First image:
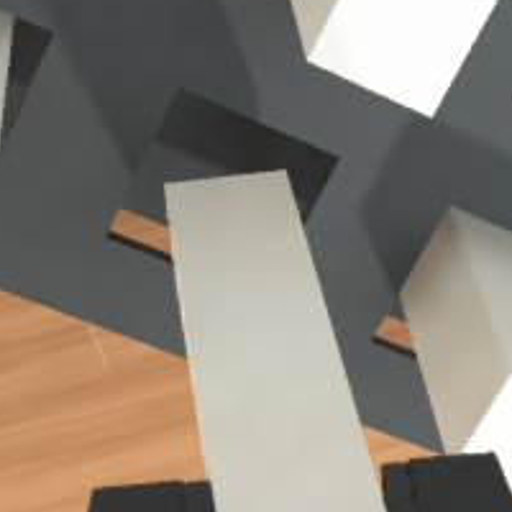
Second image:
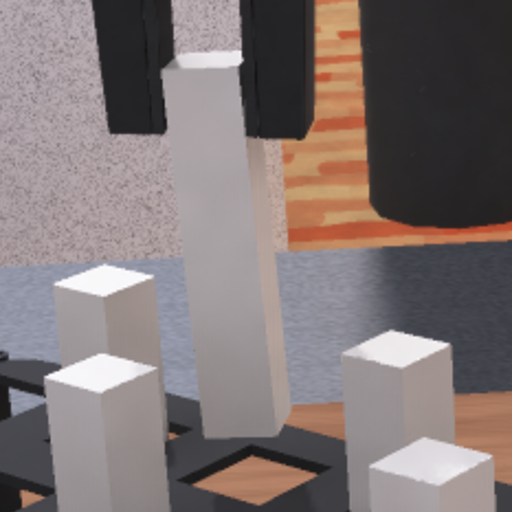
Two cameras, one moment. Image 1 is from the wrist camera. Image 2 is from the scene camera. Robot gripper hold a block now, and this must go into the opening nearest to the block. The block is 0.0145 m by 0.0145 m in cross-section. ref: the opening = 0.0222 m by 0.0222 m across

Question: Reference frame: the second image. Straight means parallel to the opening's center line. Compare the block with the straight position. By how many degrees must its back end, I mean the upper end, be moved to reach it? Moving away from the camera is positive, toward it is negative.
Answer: -2°

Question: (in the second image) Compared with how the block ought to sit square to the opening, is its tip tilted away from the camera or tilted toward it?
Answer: Toward it

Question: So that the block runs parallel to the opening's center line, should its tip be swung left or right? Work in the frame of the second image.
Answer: Left

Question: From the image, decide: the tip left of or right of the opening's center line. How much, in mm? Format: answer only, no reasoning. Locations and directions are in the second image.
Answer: Left, 0.6 mm

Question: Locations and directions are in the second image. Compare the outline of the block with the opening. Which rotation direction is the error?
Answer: Counterclockwise

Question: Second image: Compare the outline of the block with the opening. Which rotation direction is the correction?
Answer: Clockwise
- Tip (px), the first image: [230, 230]
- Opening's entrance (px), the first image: [222, 197]
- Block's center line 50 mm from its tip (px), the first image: [282, 467]
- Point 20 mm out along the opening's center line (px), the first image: [232, 271]
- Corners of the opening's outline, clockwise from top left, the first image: [178, 87], [340, 157], [263, 300], [105, 237]
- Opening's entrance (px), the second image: [254, 473]
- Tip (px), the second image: [248, 424]
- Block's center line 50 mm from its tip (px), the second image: [221, 178]
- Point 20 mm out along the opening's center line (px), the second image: [247, 380]
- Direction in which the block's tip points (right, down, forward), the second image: [0.07, 0.94, 0.34]
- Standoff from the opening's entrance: 10.8 mm
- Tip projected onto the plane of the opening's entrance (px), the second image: [252, 475]
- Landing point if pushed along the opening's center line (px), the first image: [225, 192]
